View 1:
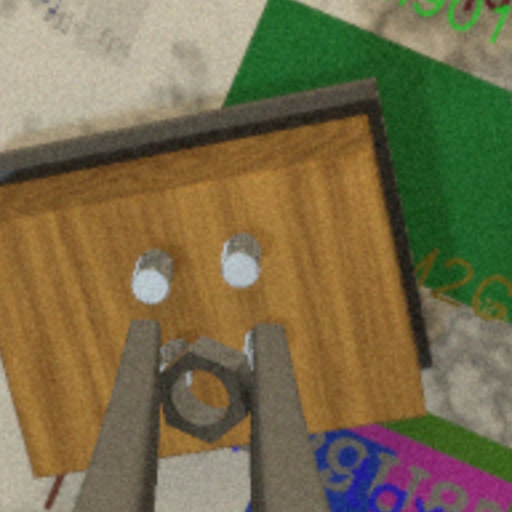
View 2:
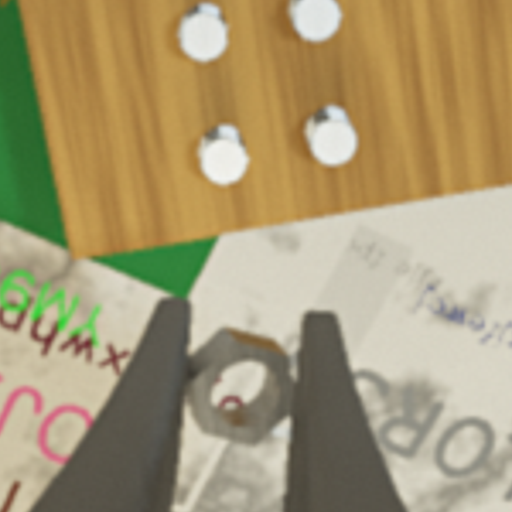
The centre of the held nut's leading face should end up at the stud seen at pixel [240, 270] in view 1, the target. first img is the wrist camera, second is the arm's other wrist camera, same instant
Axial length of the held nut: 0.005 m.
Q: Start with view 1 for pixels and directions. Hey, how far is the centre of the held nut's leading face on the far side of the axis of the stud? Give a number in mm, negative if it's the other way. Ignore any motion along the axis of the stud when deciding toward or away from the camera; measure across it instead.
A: -8.9
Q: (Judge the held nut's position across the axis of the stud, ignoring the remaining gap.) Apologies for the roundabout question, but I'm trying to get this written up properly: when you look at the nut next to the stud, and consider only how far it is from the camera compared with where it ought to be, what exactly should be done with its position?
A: Move it farther from the camera
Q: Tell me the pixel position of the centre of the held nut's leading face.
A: [214, 380]
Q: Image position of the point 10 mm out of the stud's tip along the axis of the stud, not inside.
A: [236, 295]
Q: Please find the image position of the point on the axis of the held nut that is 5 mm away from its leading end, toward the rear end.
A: [200, 397]
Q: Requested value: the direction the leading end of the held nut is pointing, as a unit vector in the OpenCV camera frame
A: [0.35, -0.22, 0.91]
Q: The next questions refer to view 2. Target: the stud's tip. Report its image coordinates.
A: [223, 161]
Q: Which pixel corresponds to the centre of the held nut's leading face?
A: [231, 376]
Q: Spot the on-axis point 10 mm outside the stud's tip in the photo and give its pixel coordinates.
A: [225, 178]
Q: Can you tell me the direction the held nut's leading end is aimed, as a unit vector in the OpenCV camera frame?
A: [-0.23, -0.42, 0.88]
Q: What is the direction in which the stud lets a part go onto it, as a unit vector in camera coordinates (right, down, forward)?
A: [0.01, -0.40, 0.92]
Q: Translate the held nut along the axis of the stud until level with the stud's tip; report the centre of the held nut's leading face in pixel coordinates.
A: [219, 230]
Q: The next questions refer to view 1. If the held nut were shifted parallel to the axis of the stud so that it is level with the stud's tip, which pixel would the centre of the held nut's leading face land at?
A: [240, 214]
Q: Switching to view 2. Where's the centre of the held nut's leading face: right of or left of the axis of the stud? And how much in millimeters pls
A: 0.4 mm left
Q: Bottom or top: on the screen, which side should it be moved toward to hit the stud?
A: top
